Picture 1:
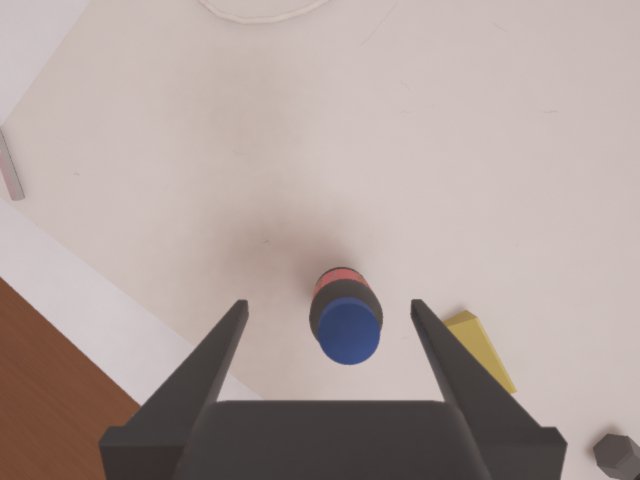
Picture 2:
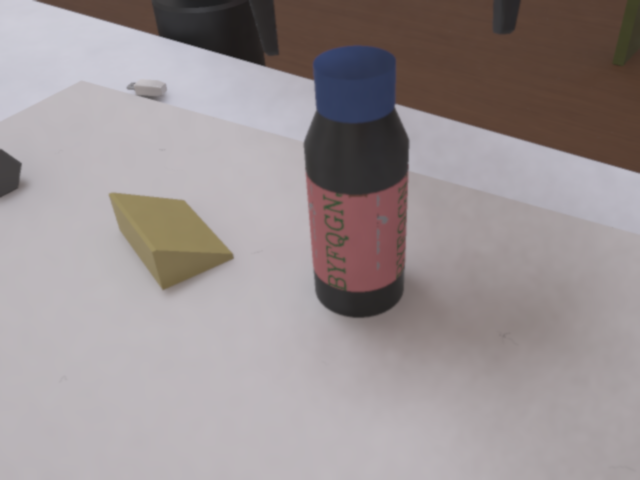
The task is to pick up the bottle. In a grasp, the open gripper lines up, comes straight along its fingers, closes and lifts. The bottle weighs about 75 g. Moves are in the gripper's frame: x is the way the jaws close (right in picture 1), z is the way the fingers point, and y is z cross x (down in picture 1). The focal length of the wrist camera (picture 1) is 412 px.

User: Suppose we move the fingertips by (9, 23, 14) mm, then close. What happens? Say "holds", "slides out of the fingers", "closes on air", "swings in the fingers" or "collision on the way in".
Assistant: holds
